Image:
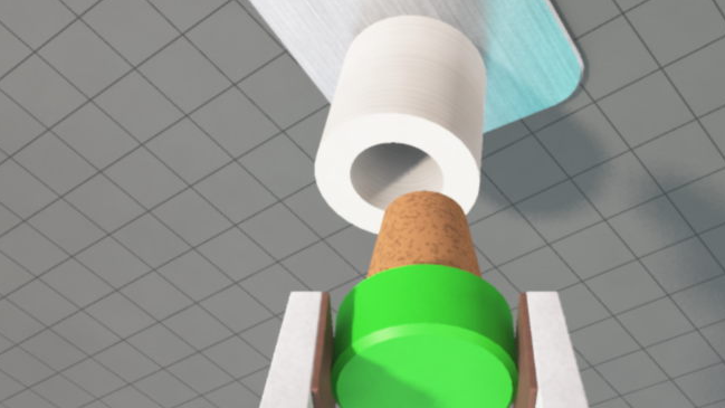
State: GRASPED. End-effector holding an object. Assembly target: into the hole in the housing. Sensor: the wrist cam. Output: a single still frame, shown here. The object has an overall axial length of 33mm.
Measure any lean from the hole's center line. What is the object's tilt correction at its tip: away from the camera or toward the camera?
The tip needs 2° toward the camera.
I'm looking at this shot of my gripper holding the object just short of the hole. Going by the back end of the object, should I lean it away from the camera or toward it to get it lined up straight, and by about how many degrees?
Away from the camera, 2°
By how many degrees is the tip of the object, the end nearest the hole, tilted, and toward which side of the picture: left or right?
5° to the left
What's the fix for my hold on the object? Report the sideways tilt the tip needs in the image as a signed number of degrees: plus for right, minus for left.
5°
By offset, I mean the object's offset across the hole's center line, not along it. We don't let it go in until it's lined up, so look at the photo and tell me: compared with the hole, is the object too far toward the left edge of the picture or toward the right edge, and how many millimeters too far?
Toward the right edge, 6.2 mm
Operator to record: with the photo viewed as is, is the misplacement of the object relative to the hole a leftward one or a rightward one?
Rightward
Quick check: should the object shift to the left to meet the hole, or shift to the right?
It should shift to the left.
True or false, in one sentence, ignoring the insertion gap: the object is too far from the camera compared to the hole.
False, it is not too far from the camera.
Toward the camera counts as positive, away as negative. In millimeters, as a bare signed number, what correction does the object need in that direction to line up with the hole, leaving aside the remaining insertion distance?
-14.6
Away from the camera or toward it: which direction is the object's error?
Toward the camera.
